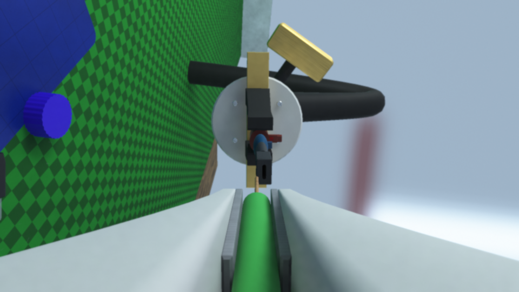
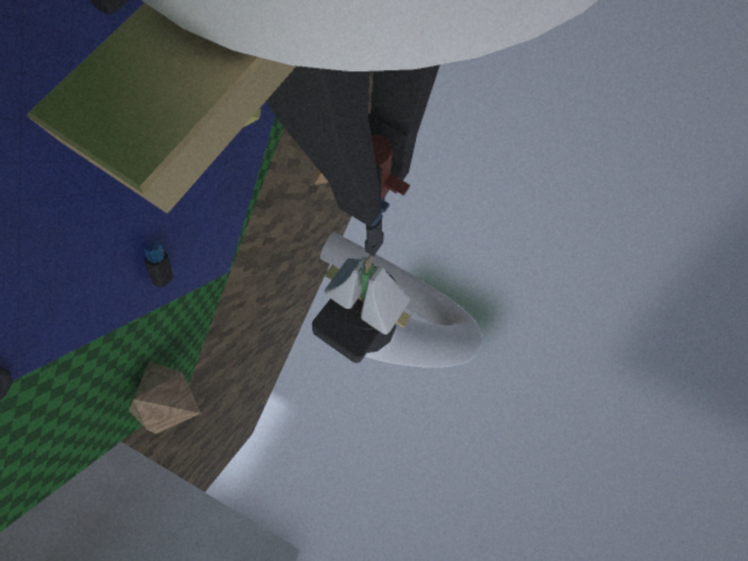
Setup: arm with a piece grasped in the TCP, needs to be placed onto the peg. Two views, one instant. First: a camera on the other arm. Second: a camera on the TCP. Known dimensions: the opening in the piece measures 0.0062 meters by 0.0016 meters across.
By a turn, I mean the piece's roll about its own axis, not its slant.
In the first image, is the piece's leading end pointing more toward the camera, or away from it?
toward
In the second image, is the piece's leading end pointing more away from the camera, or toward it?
away
